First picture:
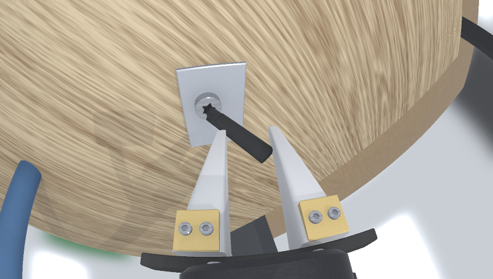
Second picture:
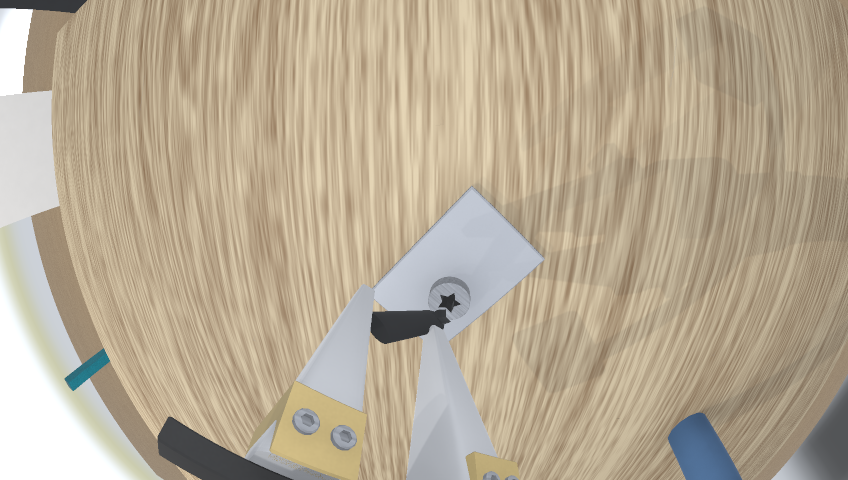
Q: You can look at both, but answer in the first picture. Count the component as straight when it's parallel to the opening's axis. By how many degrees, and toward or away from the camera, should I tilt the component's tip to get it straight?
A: 9.0 degrees, away from the camera.
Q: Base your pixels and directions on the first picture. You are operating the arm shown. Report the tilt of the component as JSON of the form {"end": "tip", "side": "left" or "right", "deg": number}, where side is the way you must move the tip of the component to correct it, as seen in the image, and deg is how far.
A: {"end": "tip", "side": "right", "deg": 32.4}
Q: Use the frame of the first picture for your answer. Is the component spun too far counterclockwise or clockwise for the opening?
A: Counterclockwise
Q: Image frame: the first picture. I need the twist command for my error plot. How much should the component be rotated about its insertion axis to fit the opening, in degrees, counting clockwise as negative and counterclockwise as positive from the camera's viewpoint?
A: -4.5°
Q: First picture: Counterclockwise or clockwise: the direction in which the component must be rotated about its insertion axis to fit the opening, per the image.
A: clockwise
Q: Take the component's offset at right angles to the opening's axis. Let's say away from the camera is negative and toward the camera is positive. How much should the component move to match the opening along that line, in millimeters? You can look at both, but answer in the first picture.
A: -4.4 mm
